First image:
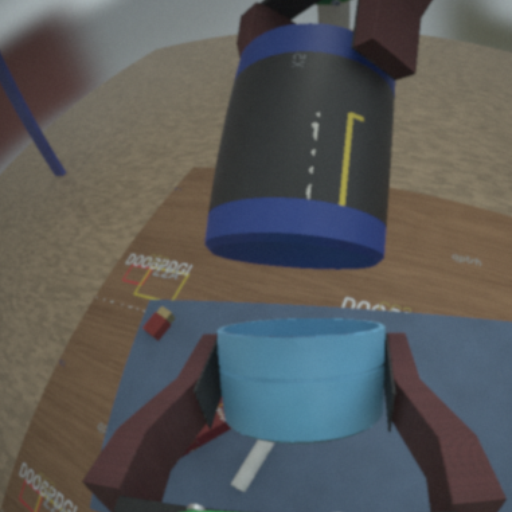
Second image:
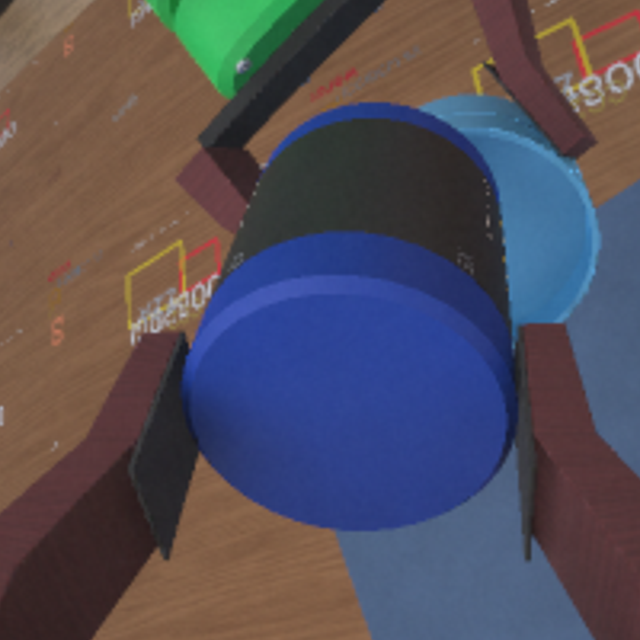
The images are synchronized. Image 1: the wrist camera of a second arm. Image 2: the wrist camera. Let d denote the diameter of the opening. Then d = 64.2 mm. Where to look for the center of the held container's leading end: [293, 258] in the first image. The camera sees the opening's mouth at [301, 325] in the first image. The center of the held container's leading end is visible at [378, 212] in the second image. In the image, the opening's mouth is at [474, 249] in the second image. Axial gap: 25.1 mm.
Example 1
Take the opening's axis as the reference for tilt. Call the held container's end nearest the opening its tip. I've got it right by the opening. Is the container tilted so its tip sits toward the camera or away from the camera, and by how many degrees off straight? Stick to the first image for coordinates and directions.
Tip toward the camera, 4°
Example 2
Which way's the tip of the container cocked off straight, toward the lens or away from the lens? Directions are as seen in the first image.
Toward
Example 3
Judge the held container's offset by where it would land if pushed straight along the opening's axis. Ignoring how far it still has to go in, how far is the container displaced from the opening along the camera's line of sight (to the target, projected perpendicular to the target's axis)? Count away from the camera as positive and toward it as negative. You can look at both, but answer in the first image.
-31.4 mm
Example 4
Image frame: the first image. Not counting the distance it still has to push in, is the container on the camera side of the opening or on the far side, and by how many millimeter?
On the camera side, 31.4 mm.
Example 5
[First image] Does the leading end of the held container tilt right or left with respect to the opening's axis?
left
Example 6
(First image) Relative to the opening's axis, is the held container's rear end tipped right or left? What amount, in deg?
5° right
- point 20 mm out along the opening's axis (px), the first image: [300, 276]
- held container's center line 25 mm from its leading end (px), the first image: [301, 185]
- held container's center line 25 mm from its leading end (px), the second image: [369, 269]
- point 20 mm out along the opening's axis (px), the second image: [476, 282]
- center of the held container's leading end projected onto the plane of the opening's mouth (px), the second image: [385, 176]
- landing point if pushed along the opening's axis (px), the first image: [294, 335]
